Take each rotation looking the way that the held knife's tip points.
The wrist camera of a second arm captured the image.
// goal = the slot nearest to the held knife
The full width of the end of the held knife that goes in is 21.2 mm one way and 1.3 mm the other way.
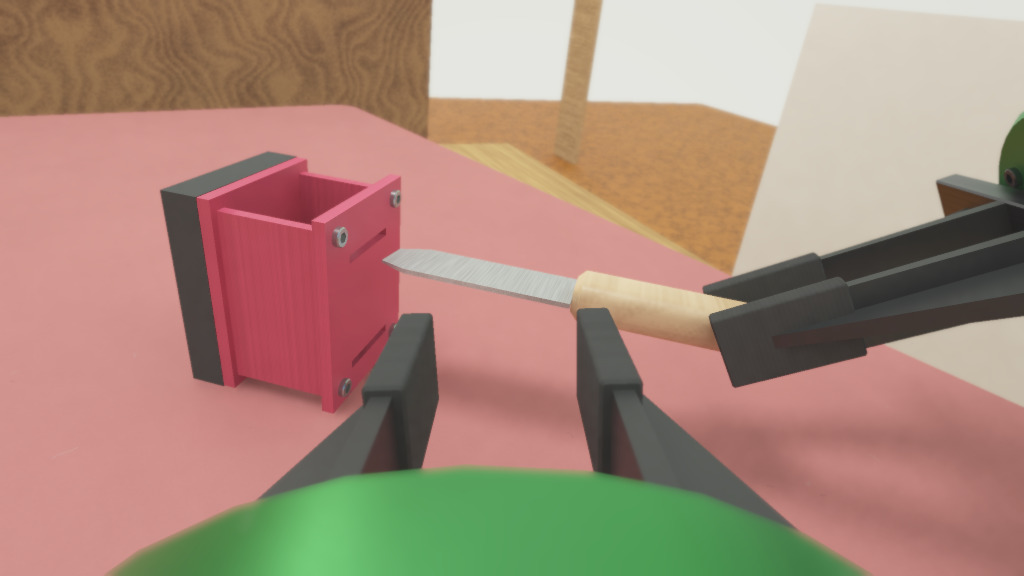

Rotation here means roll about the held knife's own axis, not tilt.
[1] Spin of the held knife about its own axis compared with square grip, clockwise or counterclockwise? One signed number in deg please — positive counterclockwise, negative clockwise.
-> 0
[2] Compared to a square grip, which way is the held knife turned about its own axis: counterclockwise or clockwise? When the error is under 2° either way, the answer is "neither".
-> neither
